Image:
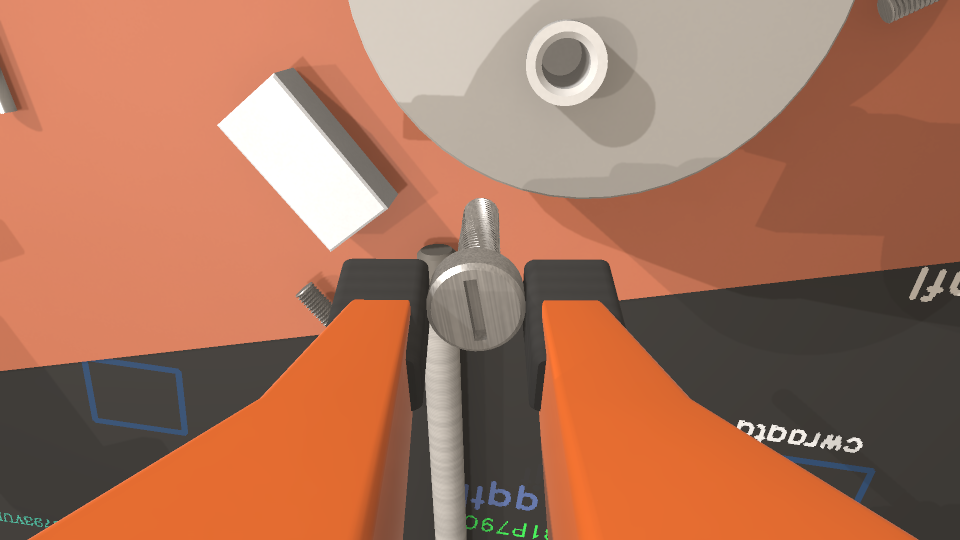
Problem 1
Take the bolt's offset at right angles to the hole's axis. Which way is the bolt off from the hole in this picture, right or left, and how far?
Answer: Left, 13 mm
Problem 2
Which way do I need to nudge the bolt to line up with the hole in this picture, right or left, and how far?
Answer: Right, 13 mm
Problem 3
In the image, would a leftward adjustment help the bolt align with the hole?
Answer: No
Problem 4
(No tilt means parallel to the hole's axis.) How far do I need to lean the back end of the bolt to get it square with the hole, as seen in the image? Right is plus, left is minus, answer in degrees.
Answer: -3°
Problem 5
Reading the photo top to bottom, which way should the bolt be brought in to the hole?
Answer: Toward the top
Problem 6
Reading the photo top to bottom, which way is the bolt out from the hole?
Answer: Toward the bottom
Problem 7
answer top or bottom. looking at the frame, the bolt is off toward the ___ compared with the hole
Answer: bottom
